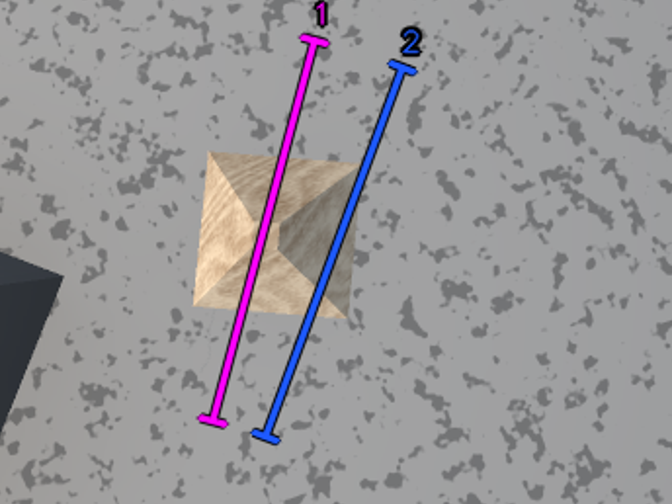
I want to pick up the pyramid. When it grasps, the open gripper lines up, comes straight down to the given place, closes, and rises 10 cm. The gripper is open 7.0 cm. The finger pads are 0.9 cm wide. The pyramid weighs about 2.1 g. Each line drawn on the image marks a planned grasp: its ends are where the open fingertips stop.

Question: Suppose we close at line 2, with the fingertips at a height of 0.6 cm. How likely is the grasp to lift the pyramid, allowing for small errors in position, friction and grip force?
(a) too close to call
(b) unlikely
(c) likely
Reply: b
